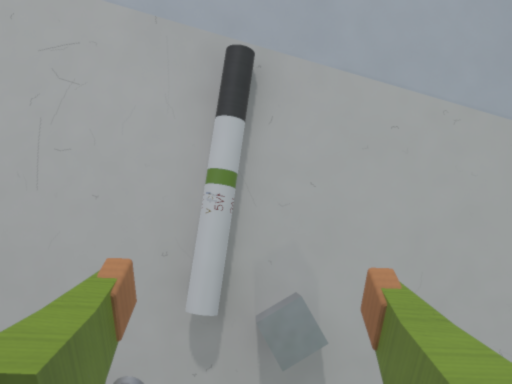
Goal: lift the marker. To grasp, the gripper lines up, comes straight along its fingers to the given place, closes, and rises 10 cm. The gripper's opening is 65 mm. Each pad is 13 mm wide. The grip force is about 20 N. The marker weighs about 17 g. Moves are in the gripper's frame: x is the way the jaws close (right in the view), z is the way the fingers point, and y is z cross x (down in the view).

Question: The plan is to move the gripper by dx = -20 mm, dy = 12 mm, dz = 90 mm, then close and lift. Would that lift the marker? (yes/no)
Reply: no

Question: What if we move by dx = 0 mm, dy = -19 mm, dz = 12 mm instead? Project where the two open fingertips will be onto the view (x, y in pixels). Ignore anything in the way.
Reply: (141, 201) and (363, 210)
